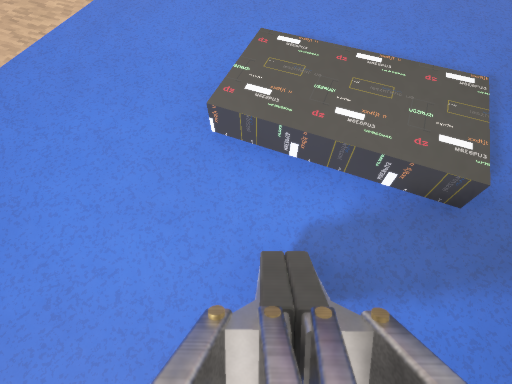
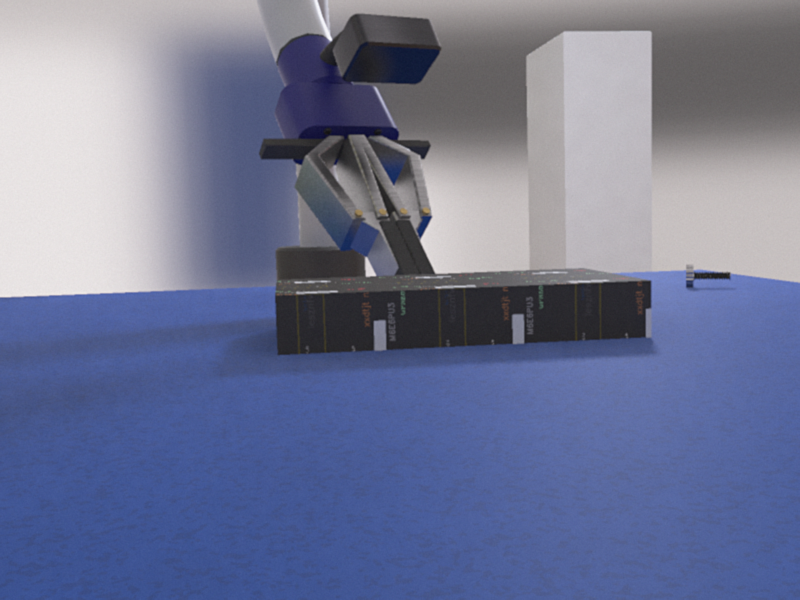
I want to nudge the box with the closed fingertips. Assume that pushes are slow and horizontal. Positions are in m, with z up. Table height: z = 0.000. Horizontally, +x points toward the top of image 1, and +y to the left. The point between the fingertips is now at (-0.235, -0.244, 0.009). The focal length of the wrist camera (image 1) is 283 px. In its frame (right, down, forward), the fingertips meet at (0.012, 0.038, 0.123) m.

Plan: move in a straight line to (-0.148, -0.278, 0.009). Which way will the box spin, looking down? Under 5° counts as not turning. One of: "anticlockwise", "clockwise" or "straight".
straight
